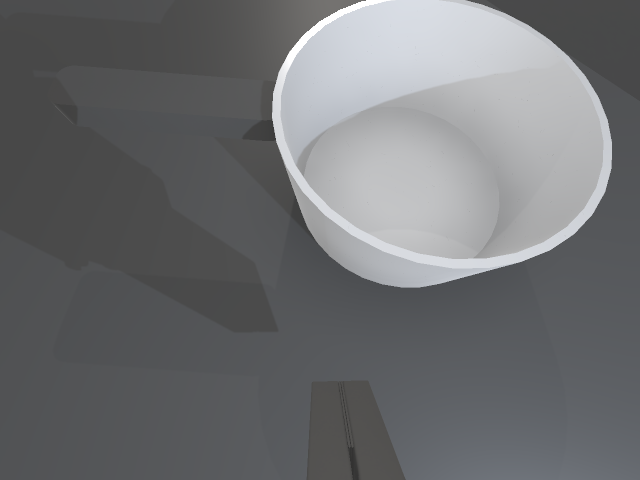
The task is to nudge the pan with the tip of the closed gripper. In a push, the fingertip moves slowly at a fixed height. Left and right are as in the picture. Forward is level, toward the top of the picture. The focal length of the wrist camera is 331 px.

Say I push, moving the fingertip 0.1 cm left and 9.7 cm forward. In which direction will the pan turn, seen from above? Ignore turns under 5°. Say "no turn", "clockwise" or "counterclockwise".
clockwise

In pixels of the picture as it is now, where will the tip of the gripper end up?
[333, 184]
